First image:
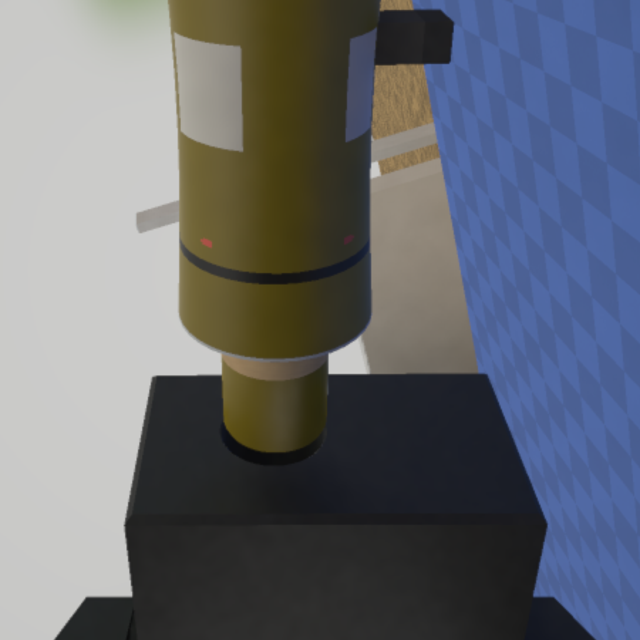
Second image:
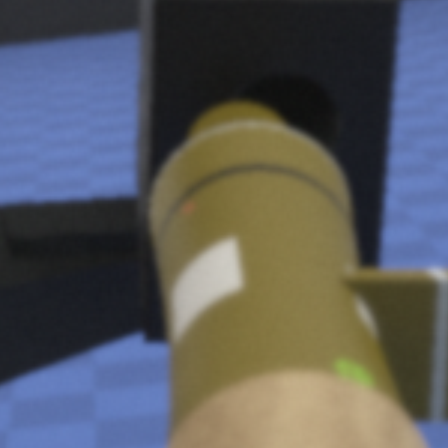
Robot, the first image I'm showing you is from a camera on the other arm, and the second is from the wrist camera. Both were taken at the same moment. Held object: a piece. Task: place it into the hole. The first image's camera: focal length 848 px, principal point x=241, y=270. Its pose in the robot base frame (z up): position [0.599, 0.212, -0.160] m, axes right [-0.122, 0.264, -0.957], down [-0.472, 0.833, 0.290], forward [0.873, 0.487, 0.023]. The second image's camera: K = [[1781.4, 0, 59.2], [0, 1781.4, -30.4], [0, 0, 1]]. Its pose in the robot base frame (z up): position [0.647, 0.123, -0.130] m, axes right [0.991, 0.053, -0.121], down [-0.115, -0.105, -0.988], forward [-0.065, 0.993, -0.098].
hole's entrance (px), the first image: x=273, y=429
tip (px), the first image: x=275, y=420
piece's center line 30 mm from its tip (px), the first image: x=273, y=22
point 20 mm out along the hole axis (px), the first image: x=272, y=209
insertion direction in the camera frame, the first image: [0.02, 0.88, 0.48]
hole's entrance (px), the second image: x=282, y=126
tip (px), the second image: x=238, y=149
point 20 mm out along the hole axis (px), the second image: x=311, y=256
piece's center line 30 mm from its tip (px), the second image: x=276, y=374
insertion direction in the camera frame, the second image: [0.02, -0.34, 0.94]
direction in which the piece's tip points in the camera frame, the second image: [0.02, -0.34, 0.94]
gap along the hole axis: 3.9 mm
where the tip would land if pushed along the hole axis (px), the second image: x=235, y=126
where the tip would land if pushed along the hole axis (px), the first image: x=275, y=458

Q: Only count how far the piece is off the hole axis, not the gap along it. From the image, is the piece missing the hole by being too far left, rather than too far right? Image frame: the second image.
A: Yes

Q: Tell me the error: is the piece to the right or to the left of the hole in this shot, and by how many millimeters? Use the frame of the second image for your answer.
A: To the left, 3.5 millimeters
